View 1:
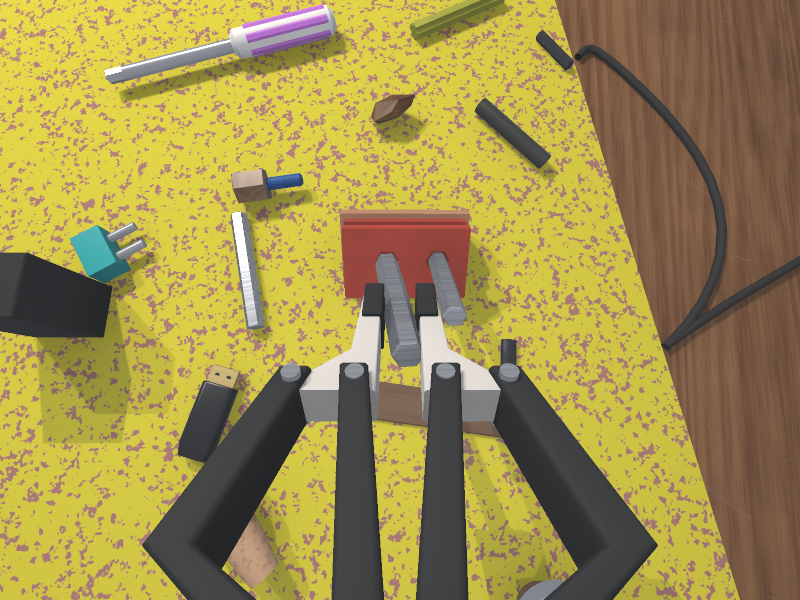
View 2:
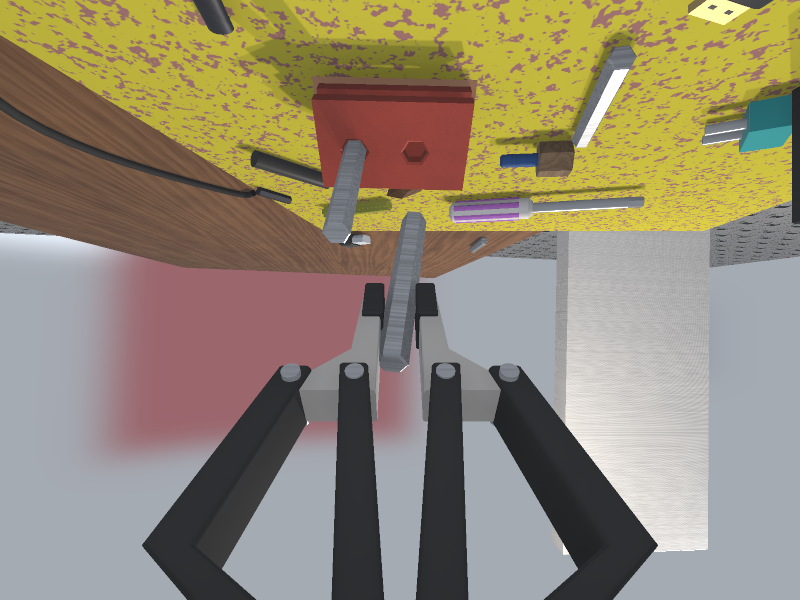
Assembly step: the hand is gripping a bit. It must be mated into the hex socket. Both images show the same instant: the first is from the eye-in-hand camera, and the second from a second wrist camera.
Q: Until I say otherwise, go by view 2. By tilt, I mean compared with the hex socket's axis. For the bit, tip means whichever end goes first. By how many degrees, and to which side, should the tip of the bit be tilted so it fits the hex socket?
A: 5° to the left
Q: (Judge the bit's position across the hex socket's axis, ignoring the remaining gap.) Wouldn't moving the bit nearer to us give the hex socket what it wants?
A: Yes
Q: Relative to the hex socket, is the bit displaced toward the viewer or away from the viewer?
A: Away from the viewer
